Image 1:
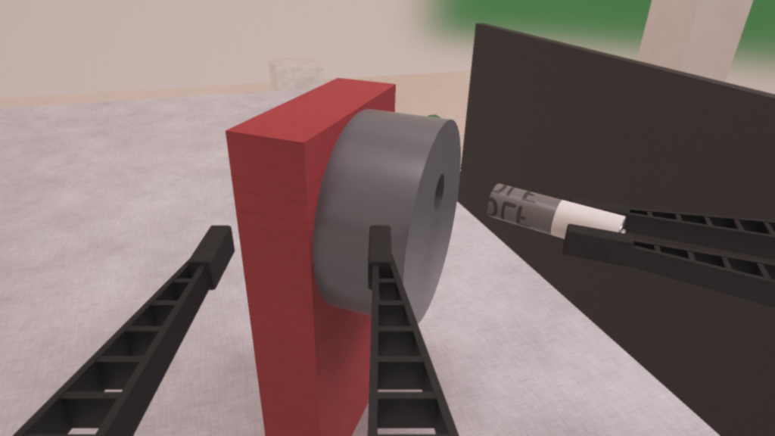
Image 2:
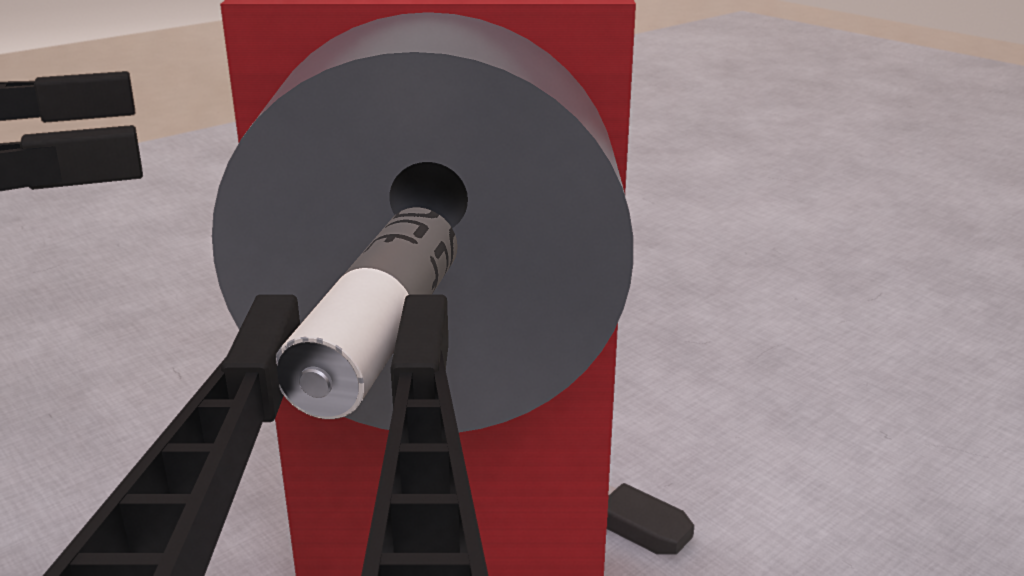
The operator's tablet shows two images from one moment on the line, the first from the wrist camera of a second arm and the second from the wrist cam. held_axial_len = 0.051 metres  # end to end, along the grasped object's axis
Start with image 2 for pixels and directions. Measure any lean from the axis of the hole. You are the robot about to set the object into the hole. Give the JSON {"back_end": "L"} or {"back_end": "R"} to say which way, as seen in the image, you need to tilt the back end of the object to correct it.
{"back_end": "R"}
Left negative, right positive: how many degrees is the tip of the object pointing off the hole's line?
13°
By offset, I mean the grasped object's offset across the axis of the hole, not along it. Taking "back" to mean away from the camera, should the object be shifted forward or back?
back
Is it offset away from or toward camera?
Toward
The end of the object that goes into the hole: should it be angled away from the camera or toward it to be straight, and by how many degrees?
Away from the camera, 3°
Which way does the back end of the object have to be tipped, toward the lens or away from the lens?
Toward the lens
